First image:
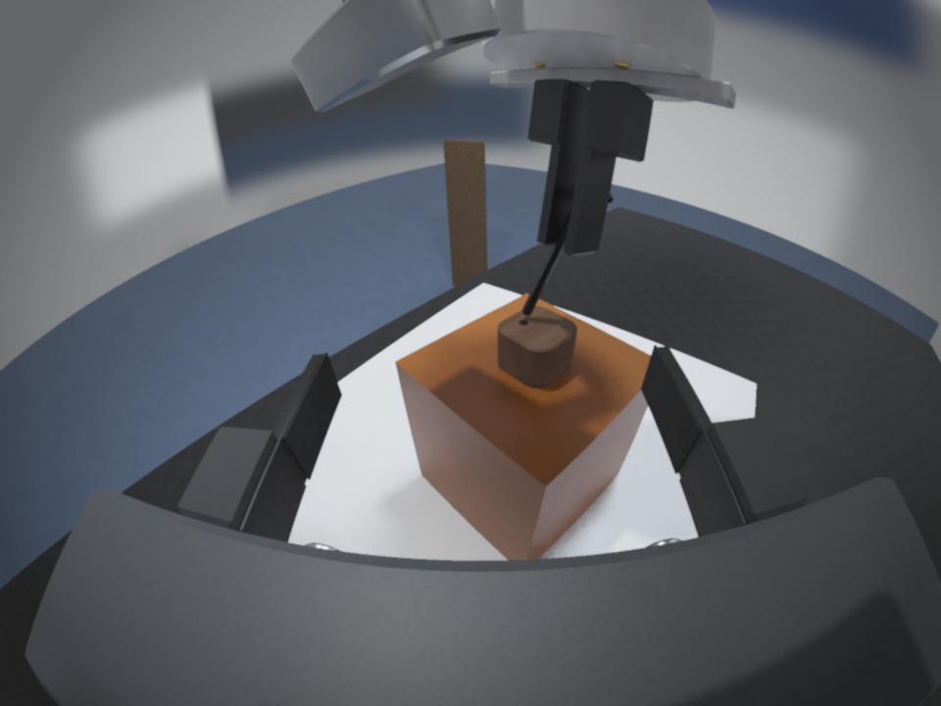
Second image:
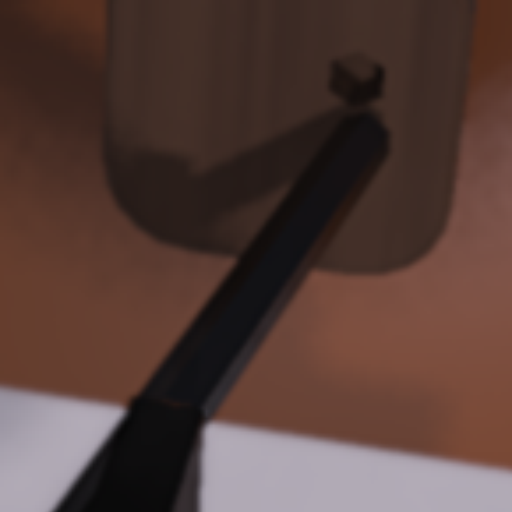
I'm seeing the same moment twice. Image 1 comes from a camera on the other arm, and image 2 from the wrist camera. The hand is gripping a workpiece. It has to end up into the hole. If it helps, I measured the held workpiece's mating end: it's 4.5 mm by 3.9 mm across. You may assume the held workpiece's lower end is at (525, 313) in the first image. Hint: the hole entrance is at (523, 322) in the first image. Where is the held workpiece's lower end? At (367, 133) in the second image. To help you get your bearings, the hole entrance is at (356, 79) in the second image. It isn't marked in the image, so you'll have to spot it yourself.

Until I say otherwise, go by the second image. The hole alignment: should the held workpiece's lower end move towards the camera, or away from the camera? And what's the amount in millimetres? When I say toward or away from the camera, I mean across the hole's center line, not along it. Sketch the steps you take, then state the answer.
The second image: tip at (367, 133), hole at (356, 79)
The first image: tip at (525, 313), hole at (523, 322)
Let g be the gap along the axis, d the offset away from the second image's camera, and s the offset to the right in the second image
s ≈ 2.0 mm
In the second image it looks 3.5 mm out along the axis: 0.42 g + 0.91 d - 0.02 s = 3.5
In the first image it looks 4.1 mm out along the axis: 0.84 g + 0.35 d + 0.42 s = 4.1
Solving: g = 2.8 mm, d = 2.6 mm
=> towards, 2.6 mm

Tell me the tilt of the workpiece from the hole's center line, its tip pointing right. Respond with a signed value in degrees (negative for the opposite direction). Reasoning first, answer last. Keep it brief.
Tip at (367, 133)
20 mm back along its center line: (241, 312)
If it were straight, that would be at (328, 277)
The difference has a component of 74.5 px left
At about 16.0 px/mm, that's 74.5 / 16.0 = 4.7 mm
Its back end leans asin(4.7 / 20) = 14° that way, so its tip points right
=> 14

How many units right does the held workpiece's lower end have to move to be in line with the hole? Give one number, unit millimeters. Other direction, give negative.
-2.0

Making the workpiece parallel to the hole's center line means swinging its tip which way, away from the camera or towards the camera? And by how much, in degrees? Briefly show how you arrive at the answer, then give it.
Tip at (367, 133)
20 mm back along its center line: (241, 312)
If it were straight, that would be at (328, 277)
The difference has a component of 70.3 px away from the camera
At about 13.79 px/mm, that's 70.3 / 13.79 = 5.1 mm
Its back end leans asin(5.1 / 20) = 15° that way, so its tip points towards the camera
=> away, 15 degrees

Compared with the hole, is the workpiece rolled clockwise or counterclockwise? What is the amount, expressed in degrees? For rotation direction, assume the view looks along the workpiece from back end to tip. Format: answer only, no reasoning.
clockwise, 2 degrees
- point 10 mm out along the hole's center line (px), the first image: (524, 302)
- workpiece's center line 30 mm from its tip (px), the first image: (554, 255)
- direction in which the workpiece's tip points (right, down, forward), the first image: [-0.30, 0.71, 0.64]
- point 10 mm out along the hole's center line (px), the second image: (338, 138)
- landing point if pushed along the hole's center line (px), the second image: (372, 117)
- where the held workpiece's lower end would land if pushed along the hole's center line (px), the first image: (525, 318)

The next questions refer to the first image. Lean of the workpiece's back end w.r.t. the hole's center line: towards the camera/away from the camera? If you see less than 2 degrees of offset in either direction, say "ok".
ok

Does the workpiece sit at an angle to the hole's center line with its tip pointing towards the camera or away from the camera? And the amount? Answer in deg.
away, 1 degree
